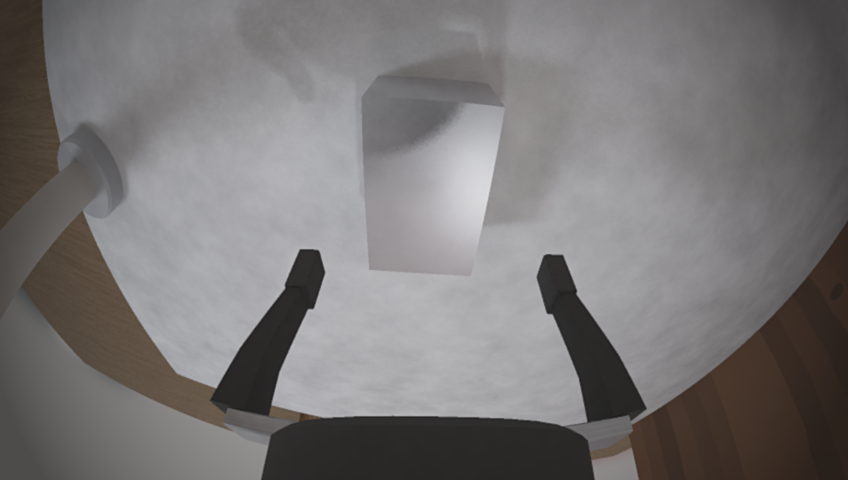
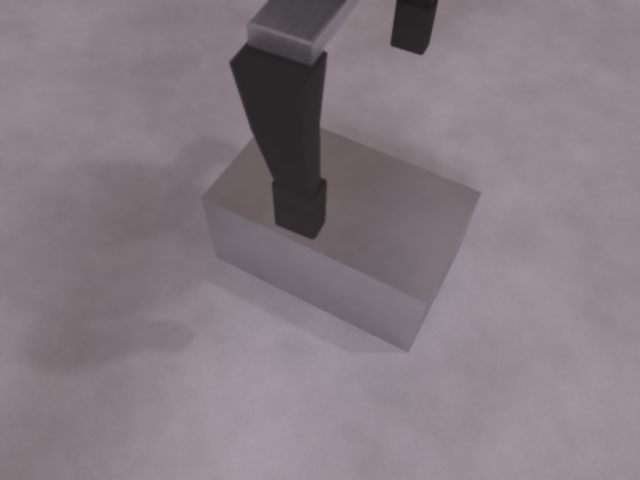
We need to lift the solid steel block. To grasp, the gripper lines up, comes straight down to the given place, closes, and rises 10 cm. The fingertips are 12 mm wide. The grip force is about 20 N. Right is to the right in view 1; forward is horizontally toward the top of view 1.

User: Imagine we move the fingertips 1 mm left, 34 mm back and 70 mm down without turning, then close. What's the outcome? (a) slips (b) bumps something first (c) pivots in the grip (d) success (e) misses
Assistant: c

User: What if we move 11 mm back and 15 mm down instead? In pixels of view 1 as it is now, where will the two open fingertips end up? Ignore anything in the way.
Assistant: (335, 256) and (526, 260)

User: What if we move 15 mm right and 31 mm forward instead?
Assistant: (345, 198) and (592, 206)

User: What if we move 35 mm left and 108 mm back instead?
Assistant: (311, 372) and (444, 381)

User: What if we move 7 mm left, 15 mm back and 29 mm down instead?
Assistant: (330, 243) and (506, 247)

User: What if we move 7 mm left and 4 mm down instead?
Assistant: (309, 254) and (521, 259)

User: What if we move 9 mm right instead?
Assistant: (343, 262) and (558, 266)

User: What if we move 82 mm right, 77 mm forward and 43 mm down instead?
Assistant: (522, 52) and (687, 89)

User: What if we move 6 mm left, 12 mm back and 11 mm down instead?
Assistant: (322, 264) and (516, 268)
